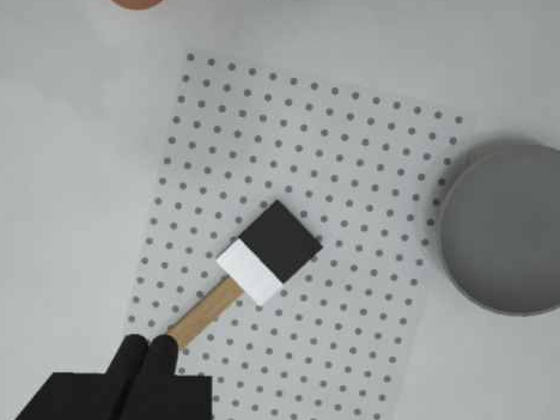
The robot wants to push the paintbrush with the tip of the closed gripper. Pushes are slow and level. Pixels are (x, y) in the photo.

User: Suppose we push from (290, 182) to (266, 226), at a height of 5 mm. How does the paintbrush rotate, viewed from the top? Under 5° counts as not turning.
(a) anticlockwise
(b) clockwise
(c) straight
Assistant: c
